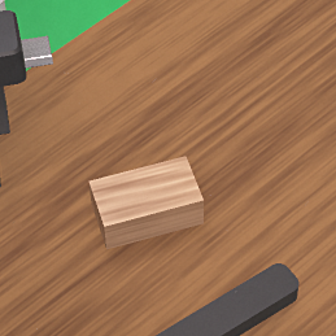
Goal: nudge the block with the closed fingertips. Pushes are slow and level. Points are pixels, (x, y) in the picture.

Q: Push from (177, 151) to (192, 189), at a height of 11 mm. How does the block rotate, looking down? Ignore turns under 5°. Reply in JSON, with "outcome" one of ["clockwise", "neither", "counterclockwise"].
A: {"outcome": "clockwise"}

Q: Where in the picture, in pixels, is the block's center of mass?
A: (146, 202)

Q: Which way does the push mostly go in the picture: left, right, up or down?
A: down
